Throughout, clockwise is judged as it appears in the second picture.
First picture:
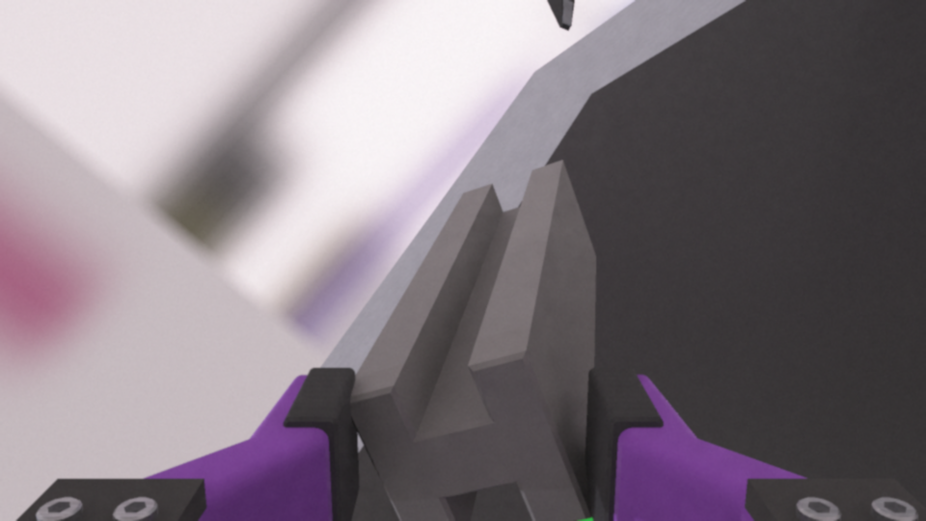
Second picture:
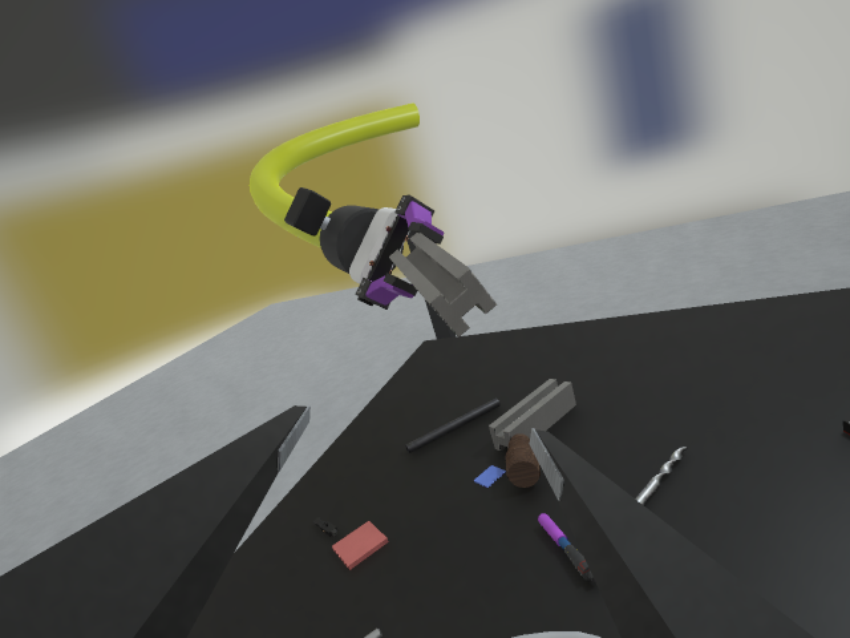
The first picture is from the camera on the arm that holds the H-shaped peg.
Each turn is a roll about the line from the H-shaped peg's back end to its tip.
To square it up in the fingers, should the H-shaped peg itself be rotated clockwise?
no
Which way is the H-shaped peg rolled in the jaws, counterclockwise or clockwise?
clockwise
